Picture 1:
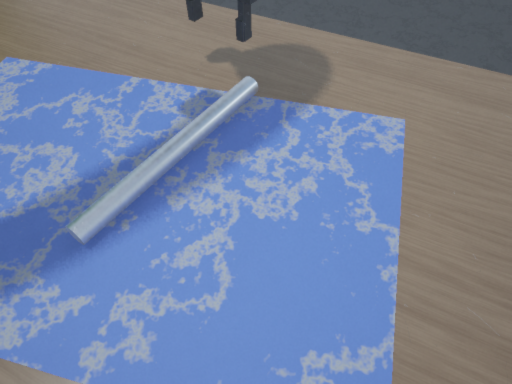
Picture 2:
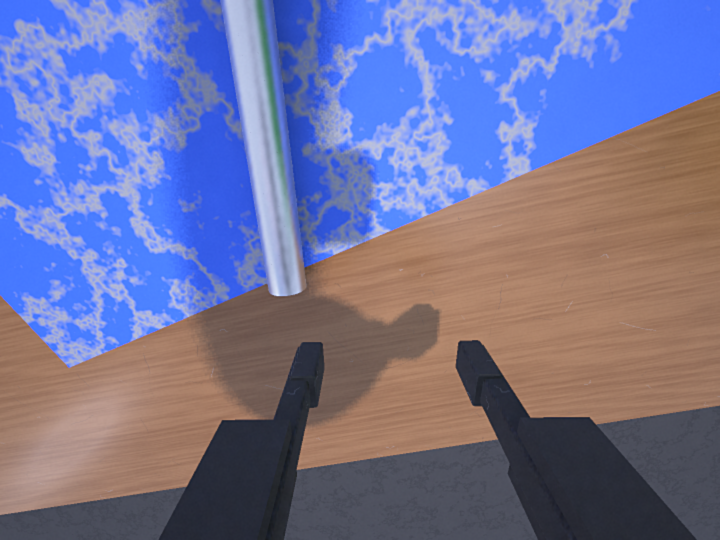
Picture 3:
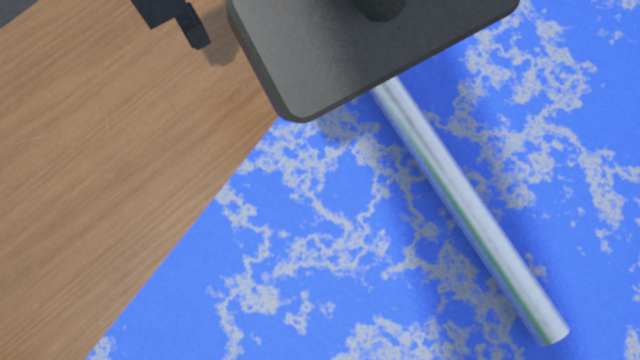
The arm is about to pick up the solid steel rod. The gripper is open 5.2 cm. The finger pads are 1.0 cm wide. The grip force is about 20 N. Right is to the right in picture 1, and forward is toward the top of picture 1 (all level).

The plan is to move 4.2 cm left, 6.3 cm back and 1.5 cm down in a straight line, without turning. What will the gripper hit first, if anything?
Nothing
